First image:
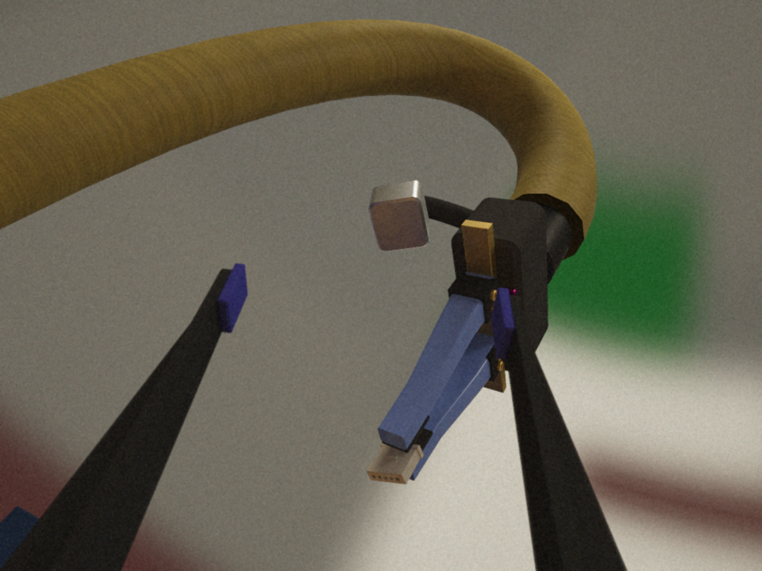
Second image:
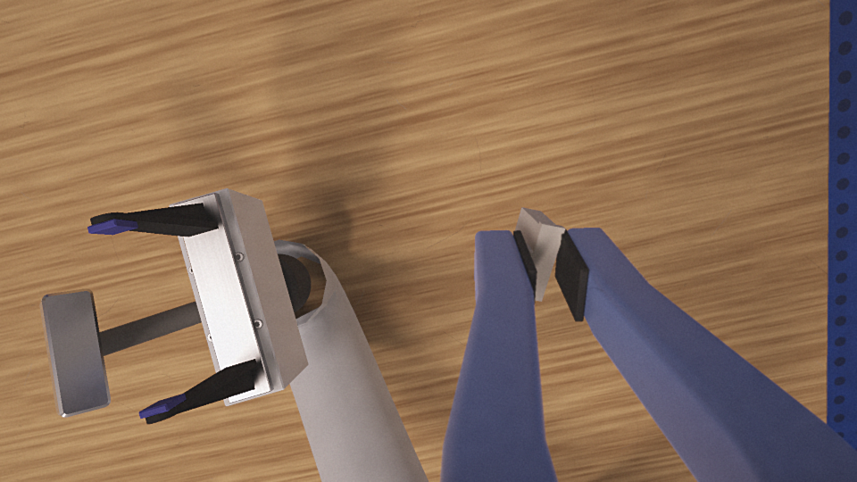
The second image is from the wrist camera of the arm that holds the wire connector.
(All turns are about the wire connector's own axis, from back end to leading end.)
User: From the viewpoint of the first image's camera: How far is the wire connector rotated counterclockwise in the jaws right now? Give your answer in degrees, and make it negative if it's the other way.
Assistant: 15
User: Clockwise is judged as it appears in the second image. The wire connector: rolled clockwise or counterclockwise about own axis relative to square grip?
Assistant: Clockwise
